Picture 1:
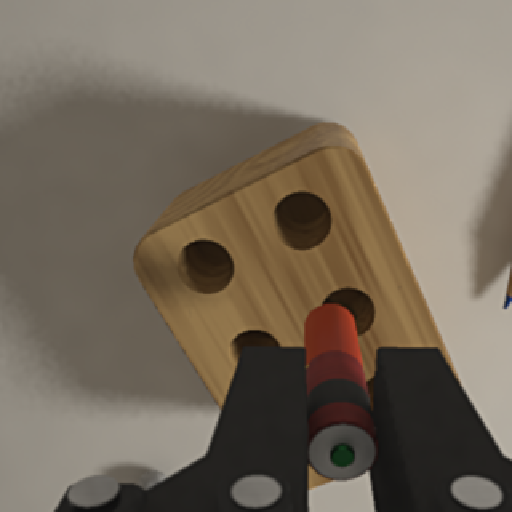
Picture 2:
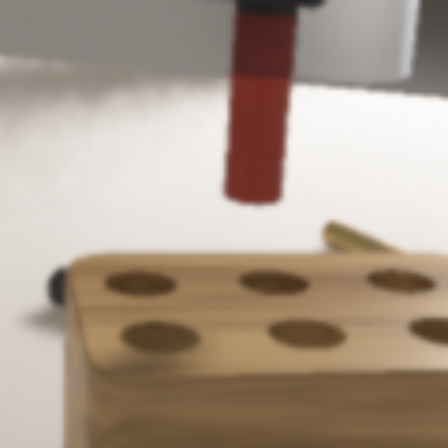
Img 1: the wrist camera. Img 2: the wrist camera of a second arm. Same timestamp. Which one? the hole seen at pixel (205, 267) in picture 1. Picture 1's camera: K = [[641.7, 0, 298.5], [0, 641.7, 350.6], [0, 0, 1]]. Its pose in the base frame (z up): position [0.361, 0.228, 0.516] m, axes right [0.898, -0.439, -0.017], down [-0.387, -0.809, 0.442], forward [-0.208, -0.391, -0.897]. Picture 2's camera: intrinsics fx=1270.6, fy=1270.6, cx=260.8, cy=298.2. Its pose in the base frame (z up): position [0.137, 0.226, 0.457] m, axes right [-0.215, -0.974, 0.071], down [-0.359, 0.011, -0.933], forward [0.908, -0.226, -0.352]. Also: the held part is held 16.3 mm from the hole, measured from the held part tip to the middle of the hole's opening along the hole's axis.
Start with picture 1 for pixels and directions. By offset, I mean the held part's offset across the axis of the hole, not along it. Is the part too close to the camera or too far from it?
Too far
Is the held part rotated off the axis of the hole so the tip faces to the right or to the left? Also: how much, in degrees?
left, 1.0°
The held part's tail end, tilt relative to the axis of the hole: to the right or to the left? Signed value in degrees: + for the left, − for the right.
-1.0
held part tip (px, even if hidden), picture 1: [329, 326]
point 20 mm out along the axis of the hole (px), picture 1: [190, 300]
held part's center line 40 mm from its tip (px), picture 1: [340, 437]
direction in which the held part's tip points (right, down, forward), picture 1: [0.00, -0.44, 0.90]
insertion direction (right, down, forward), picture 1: [0.02, -0.44, 0.90]
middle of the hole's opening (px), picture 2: [160, 336]
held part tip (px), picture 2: [252, 198]
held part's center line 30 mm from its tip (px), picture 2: [265, 21]
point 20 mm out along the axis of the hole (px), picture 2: [165, 215]
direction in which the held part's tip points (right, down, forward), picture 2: [-0.08, 0.94, 0.34]
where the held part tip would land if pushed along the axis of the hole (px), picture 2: [246, 287]
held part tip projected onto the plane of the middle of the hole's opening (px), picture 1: [327, 297]
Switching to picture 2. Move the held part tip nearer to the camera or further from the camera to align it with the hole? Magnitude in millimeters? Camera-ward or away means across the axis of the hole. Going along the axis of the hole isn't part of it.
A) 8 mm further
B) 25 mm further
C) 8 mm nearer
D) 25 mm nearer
D
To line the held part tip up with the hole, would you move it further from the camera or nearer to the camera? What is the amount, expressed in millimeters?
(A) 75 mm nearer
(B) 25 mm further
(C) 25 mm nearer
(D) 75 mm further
C
